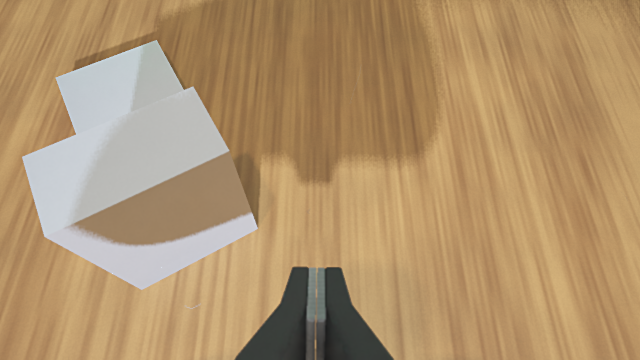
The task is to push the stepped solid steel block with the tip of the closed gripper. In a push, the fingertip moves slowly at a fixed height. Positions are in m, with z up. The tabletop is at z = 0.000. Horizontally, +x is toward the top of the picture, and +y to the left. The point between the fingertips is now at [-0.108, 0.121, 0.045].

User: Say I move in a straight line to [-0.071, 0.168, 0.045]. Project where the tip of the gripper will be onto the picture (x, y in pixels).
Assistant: [180, 189]

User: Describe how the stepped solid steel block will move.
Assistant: It slides along with almost no turn.

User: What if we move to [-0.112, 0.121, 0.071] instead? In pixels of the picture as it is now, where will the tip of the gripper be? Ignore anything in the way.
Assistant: [316, 298]

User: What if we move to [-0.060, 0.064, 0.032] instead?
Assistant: [461, 179]

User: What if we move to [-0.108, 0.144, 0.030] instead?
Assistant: [248, 307]
